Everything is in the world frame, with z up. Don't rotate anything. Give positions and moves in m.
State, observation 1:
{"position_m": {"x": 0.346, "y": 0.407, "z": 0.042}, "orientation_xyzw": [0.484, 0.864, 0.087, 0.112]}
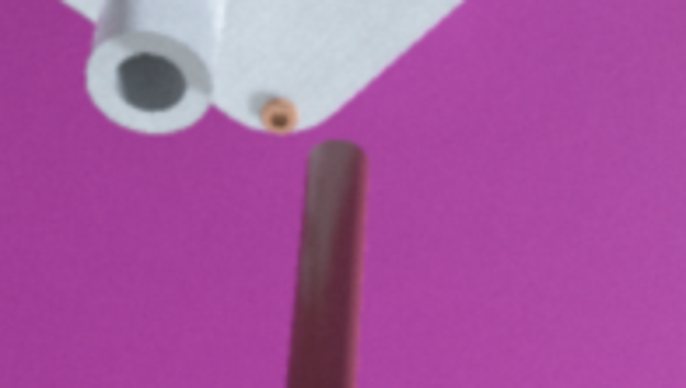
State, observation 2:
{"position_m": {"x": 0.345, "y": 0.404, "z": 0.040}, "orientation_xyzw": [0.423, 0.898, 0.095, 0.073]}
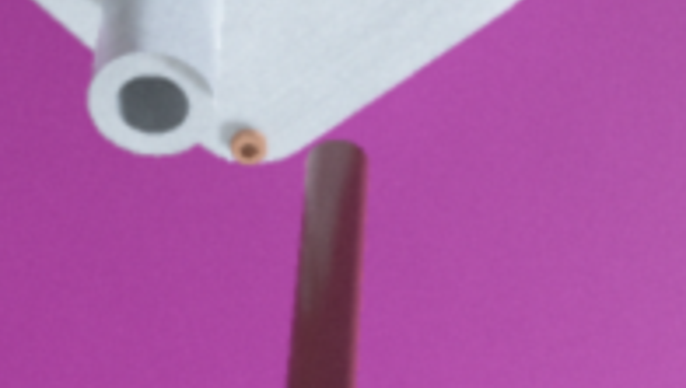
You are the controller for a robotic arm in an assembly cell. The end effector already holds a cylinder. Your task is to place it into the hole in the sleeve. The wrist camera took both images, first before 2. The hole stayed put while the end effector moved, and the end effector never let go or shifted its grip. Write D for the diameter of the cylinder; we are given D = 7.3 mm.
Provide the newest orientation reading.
[0.423, 0.898, 0.095, 0.073]
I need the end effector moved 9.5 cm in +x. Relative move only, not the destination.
{"x": 0.095, "y": 0.000, "z": 0.000}
